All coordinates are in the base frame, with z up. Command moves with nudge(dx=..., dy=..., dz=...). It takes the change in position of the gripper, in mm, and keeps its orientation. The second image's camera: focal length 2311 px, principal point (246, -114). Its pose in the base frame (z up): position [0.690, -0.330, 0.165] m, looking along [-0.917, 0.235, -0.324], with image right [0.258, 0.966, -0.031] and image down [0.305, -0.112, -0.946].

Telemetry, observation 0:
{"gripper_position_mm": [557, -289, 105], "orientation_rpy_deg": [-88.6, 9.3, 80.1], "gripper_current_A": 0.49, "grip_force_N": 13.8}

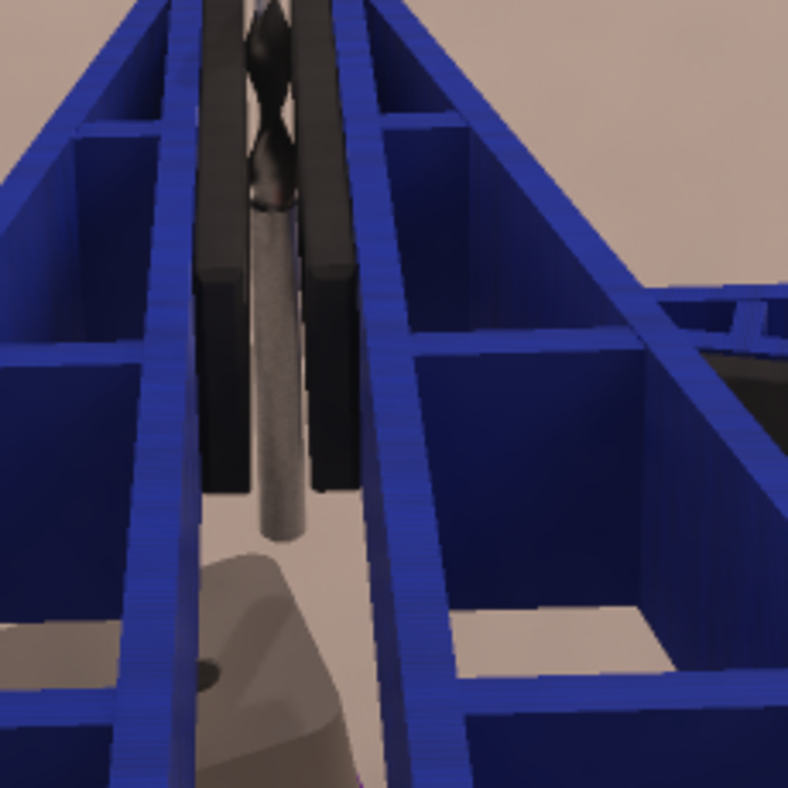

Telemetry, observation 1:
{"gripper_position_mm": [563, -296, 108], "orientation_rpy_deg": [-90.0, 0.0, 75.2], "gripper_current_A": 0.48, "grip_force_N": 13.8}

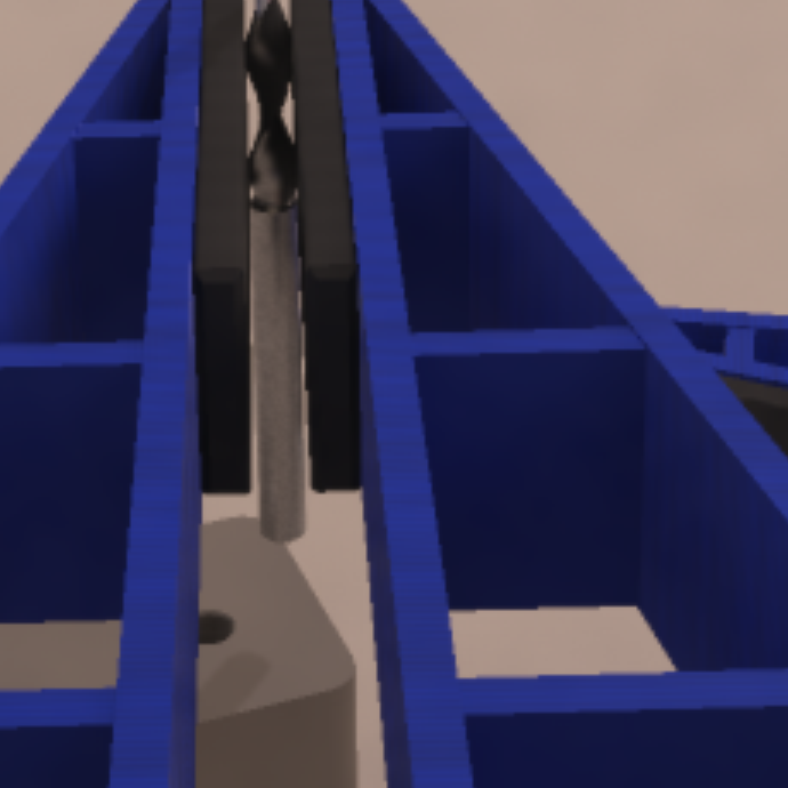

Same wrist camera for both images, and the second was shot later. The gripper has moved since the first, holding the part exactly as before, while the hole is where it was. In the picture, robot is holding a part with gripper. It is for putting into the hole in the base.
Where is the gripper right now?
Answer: [563, -296, 108]
